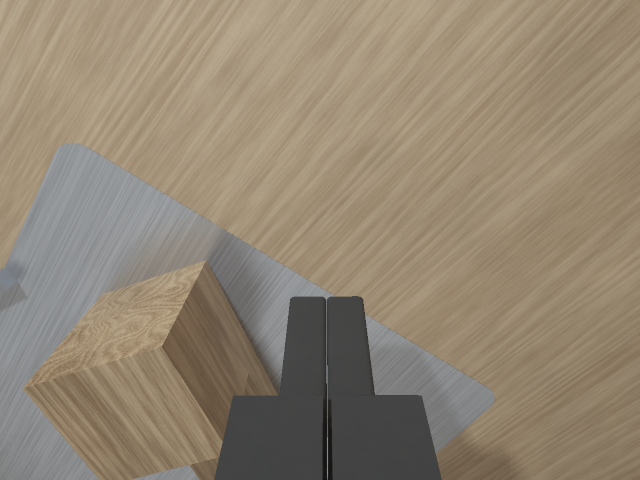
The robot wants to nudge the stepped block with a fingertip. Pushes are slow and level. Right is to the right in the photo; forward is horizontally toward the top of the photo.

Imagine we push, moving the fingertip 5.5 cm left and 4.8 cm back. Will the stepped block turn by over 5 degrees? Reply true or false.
false
